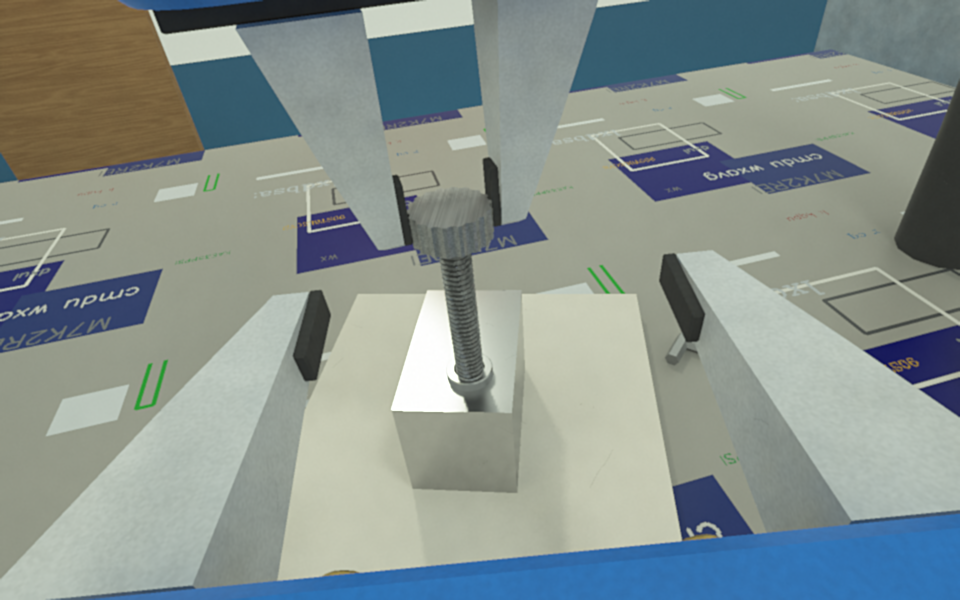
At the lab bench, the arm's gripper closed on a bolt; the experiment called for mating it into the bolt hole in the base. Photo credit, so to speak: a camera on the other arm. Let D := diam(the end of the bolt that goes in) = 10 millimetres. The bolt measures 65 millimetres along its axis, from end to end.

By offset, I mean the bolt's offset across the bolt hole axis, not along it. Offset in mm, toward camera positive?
3 mm
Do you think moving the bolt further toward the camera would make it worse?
Yes
